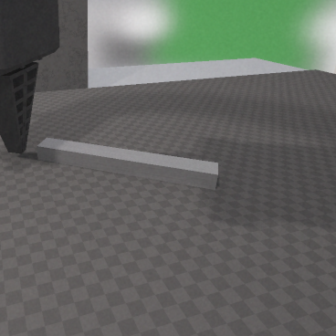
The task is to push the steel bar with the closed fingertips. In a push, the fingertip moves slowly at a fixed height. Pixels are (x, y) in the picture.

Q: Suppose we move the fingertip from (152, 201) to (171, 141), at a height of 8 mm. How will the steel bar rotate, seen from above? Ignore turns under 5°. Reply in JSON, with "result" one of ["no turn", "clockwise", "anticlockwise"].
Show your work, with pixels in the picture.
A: In the picture, it goes mostly up.
The center of mass is at (122, 161).
The push's line passes right of the center of mass.
Pushing up, right of the center of mass, turns it counterclockwise.
Answer: {"result": "anticlockwise"}
